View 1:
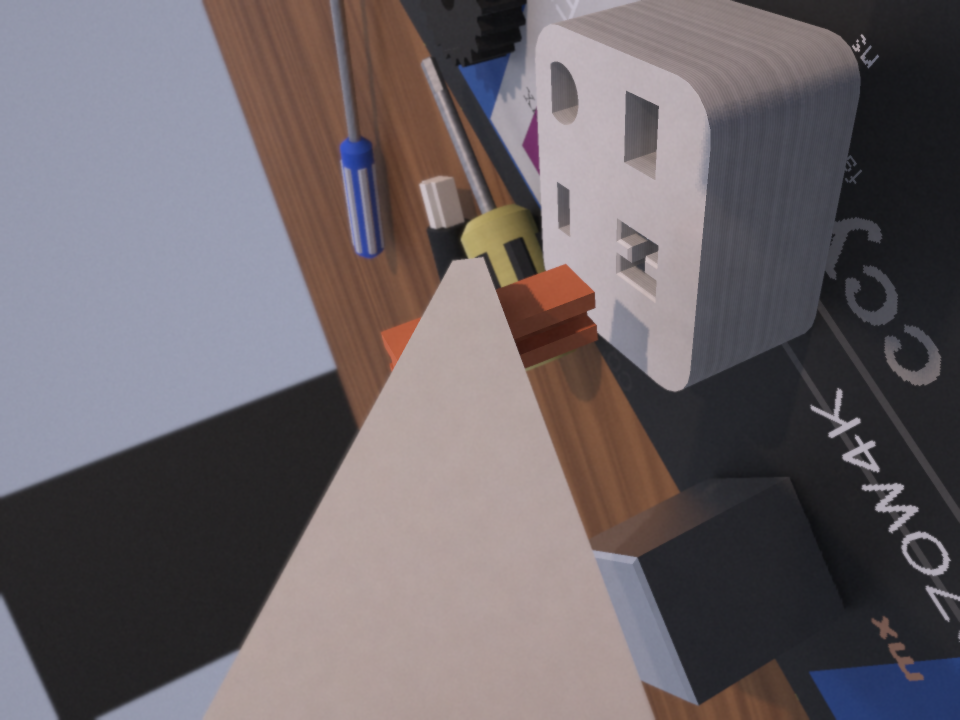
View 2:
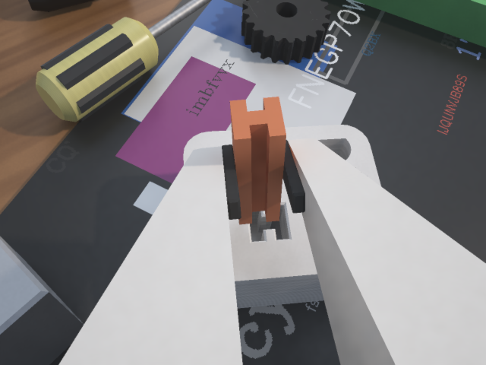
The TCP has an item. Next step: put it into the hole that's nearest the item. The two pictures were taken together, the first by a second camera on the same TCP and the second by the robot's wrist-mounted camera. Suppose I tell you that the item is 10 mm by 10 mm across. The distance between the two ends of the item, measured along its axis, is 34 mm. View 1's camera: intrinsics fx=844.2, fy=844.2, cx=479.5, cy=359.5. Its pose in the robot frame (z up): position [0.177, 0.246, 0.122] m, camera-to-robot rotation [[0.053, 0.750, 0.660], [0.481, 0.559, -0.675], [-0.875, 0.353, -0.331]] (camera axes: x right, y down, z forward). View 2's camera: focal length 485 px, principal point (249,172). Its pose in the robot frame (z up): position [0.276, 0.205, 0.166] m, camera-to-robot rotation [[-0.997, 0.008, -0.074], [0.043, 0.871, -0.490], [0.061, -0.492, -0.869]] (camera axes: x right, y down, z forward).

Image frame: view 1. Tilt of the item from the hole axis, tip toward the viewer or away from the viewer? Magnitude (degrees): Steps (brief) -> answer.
Tip at (581,301)
10 mm back along its center line: (528,321)
If it were straight, that would be at (531,321)
The difference has a component of 2.6 px away from the viewer
At about 2.4 px/mm, that's 2.6 / 2.4 = 1.1 mm
Its tail end leans asin(1.1 / 10) = 6° that way, so its tip points toward the viewer
Final answer: 6 deg toward
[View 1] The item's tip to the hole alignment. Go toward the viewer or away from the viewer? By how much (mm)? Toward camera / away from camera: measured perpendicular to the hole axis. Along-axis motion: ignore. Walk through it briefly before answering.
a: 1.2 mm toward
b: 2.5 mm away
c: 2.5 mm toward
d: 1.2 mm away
View 1: tip at (581,301), hole at (636,260)
View 2: tip at (256,205), hole at (268,222)
Let g be the gap along the axis, d the offset away from view 1's camera, and s the offset downward in view 1
s ≈ 3.2 mm
In view 1 it looks 10.8 mm out along the axis: 0.85 g + 0.52 d - 0.01 s = 10.8
In view 2 it looks -3.8 mm across the axis (right is positive): -0.85 d - 0.53 s = -3.8
Solving: g = 11.2 mm, d = 2.5 mm
Final answer: c
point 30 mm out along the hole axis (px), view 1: (482,319)
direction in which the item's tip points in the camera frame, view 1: [0.91, -0.35, 0.23]
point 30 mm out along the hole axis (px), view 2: (281,166)
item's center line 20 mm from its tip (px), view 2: (257,158)
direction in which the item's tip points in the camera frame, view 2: [0.01, 0.56, 0.83]
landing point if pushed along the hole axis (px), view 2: (253,223)
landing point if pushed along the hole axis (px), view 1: (635,280)
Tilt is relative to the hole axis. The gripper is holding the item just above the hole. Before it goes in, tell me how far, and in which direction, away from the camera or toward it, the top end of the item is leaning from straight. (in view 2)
4 degrees, away from the camera
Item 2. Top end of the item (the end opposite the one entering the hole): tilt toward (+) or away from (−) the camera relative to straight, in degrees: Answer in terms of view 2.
-4°
